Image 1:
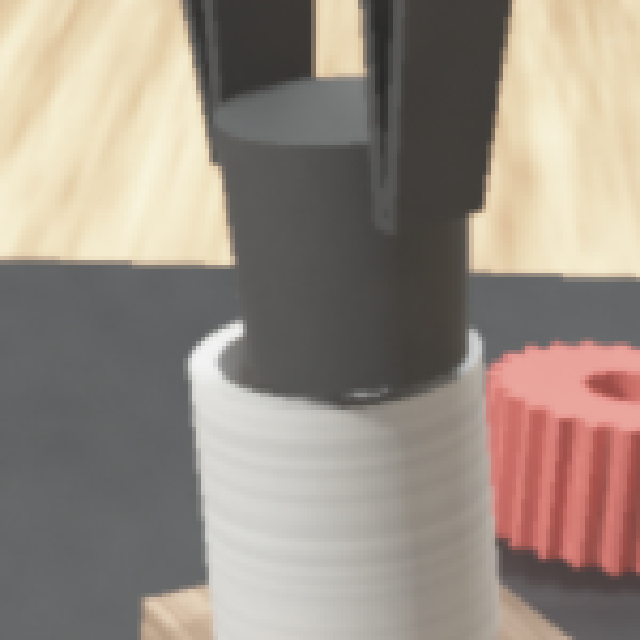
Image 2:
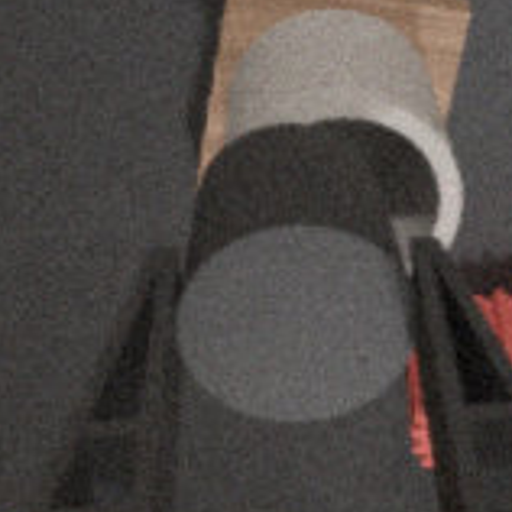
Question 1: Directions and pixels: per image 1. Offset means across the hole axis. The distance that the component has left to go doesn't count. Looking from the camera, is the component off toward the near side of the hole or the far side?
Near side
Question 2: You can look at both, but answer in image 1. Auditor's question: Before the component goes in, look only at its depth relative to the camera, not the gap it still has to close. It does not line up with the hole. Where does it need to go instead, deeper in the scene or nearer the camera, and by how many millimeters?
Deeper in the scene, 6.1 mm
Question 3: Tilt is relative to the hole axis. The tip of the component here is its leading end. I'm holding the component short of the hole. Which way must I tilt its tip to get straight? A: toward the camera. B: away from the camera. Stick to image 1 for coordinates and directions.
B
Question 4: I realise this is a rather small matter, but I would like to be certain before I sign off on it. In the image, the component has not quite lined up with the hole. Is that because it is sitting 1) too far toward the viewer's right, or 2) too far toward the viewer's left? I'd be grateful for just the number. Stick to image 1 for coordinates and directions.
1
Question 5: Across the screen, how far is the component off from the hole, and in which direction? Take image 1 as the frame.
2.1 mm to the right
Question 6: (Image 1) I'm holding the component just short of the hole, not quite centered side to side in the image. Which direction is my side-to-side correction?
Leftward.
